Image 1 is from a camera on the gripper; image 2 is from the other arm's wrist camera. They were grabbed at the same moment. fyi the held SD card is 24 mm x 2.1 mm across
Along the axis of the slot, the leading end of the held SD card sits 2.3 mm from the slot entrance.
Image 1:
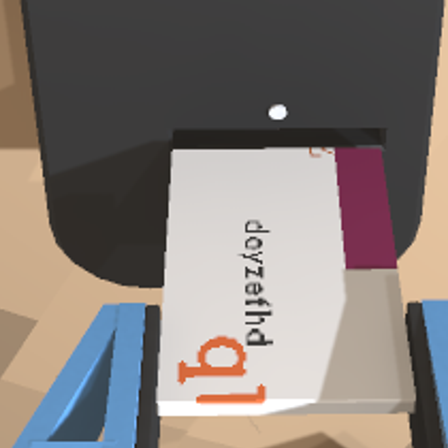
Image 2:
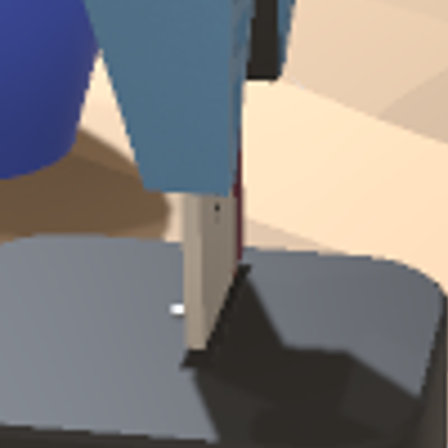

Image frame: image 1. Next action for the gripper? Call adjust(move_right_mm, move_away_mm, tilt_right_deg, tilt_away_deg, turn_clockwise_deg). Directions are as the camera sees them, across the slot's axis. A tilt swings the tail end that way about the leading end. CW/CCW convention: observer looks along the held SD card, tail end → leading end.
adjust(0.1, 0.0, 0, 0, 0)
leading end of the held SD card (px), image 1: (276, 153)
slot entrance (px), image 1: (277, 139)
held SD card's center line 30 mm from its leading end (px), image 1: (285, 389)
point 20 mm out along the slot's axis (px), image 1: (282, 281)
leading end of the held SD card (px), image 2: (216, 298)
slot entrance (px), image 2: (217, 314)
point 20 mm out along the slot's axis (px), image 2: (213, 164)
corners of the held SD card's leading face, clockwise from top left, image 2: (227, 250), (244, 251), (204, 350), (186, 349)
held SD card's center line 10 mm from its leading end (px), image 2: (214, 224)
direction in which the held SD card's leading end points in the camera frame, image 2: [-0.04, 0.89, 0.45]
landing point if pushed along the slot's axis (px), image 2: (216, 315)
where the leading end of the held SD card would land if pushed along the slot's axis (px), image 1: (276, 139)
